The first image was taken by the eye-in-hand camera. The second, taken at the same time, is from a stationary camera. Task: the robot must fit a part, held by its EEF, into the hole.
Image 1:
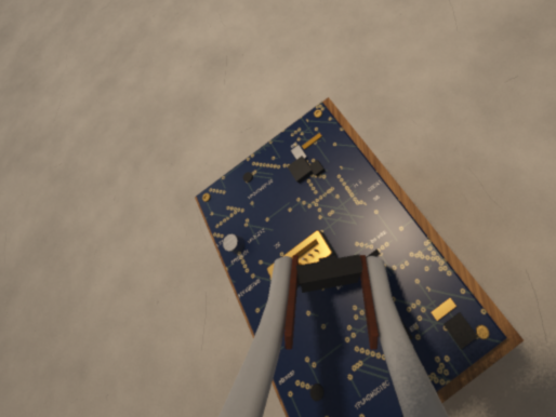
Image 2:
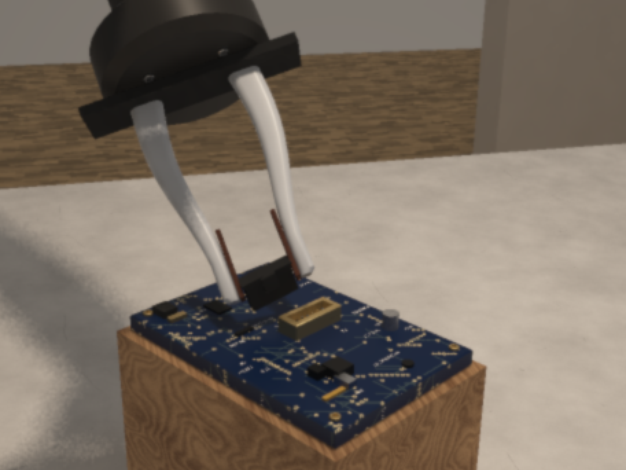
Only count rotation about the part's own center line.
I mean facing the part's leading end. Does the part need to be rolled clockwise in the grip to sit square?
No
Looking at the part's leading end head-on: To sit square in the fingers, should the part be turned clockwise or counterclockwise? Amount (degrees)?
10° counterclockwise
